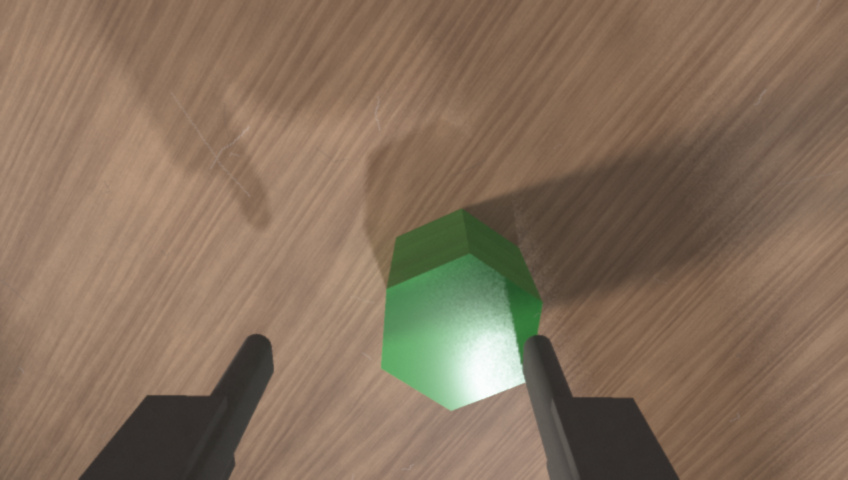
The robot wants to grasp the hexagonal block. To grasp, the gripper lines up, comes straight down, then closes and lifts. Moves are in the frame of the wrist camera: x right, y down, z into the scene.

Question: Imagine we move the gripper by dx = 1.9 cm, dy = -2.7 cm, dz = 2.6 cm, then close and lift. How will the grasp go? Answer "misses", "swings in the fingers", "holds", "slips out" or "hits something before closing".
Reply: holds

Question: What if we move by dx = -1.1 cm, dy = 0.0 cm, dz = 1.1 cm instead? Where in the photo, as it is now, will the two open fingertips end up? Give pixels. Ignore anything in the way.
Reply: [247, 346] and [478, 347]

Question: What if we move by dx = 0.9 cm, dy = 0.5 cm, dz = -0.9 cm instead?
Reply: [300, 380] and [562, 381]

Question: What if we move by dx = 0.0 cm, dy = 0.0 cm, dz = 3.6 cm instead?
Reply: [301, 333] and [503, 334]

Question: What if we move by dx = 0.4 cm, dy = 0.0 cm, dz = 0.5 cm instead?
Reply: [293, 350] and [533, 351]

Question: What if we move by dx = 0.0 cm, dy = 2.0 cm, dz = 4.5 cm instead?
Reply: [306, 383] and [500, 383]

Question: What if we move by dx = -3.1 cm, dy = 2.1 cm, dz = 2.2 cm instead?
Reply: [196, 404] and [413, 405]

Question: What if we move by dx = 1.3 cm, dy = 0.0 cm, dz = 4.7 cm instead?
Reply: [343, 328] and [534, 328]

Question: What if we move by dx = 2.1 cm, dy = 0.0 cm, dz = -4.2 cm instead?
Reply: [321, 394] and [657, 396]
